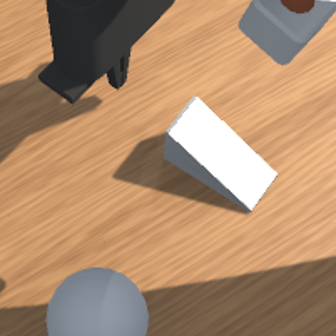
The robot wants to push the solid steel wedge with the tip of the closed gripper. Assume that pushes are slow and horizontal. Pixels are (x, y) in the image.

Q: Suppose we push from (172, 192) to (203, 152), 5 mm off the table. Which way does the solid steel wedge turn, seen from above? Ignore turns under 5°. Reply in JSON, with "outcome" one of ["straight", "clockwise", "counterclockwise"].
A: {"outcome": "clockwise"}
